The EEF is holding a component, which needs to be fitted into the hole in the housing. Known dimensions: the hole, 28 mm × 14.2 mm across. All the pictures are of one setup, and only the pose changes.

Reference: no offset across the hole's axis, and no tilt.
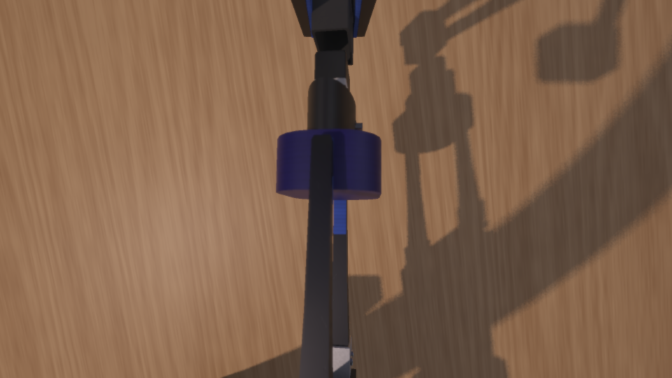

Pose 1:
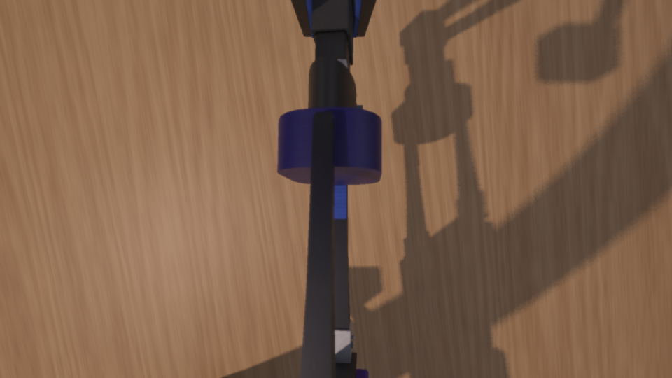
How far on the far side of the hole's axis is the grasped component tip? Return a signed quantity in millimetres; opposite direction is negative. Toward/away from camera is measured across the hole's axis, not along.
0.0
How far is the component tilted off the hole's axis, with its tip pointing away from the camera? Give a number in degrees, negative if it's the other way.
0
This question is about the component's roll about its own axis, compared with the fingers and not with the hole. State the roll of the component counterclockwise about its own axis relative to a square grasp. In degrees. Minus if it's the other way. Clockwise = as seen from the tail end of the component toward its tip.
0
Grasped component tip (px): (334, 49)
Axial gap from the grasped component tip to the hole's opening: 0.2 mm

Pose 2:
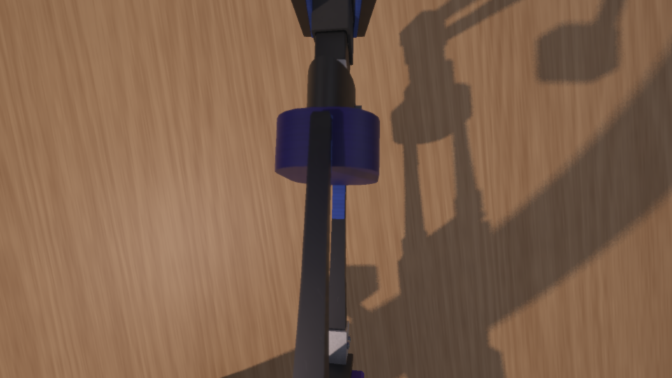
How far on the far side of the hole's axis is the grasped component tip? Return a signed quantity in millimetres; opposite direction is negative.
0.0
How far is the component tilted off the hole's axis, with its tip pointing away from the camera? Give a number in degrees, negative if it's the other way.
0
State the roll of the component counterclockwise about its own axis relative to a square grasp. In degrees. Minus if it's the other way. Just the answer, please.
0
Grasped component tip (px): (334, 49)
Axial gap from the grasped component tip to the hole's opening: 0.2 mm

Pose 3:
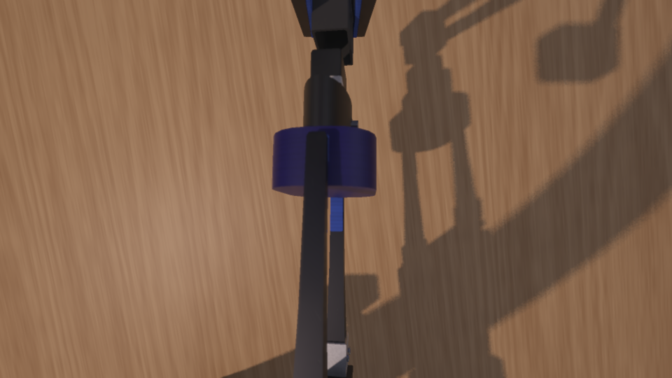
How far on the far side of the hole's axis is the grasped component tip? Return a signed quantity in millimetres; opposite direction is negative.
1.0
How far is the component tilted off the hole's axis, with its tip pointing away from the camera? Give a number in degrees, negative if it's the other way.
0
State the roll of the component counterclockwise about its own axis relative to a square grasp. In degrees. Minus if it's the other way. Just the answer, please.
0
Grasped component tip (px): (330, 64)
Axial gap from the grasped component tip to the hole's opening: 7.1 mm

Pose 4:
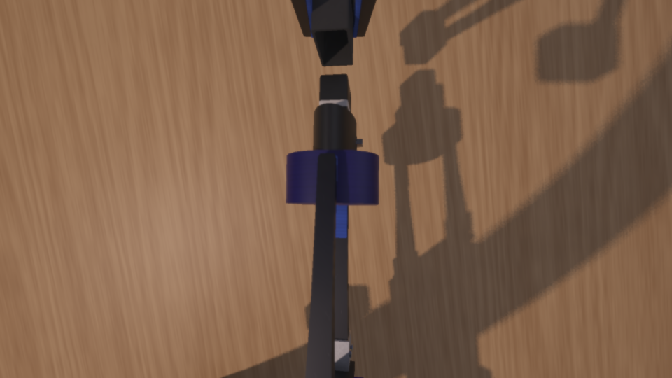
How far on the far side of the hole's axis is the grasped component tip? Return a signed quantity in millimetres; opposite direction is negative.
13.9
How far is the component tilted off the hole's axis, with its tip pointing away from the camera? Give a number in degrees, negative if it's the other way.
-2
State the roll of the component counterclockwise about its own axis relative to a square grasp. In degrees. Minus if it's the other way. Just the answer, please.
0
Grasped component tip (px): (336, 85)
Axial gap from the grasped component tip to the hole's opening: 11.6 mm

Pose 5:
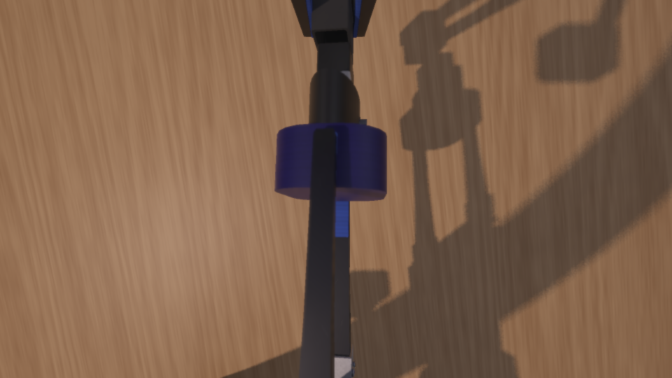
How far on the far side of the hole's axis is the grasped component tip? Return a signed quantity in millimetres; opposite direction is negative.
-6.2
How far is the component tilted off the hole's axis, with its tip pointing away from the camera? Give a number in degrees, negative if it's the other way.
1
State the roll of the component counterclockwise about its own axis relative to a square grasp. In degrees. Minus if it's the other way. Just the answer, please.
0
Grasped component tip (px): (337, 60)
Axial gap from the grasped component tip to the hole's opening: 9.1 mm
